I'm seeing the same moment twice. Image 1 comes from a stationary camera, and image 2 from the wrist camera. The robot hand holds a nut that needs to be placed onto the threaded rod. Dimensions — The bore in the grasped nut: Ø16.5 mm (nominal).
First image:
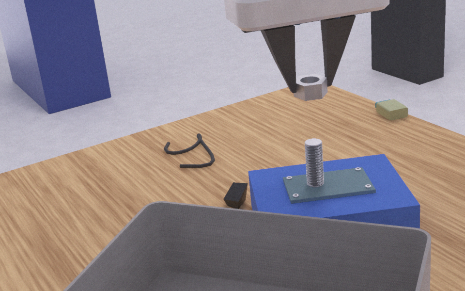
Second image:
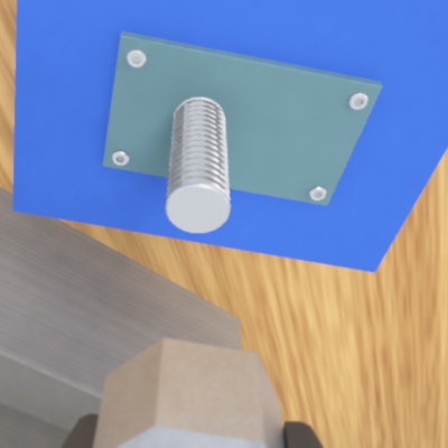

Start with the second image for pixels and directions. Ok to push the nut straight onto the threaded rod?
Yes. It's lined up and straight, so slide it straight on.
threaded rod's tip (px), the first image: (313, 141)
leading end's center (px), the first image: (310, 94)
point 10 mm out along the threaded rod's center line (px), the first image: (312, 131)
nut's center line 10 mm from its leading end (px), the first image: (310, 83)
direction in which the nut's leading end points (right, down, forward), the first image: [0.10, 0.90, 0.43]
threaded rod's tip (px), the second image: (197, 210)
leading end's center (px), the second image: (193, 388)
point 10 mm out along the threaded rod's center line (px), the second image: (196, 240)
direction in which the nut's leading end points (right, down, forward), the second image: [0.06, -0.57, 0.82]
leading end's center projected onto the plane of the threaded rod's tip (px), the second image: (197, 210)
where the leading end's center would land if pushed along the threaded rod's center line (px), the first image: (313, 141)
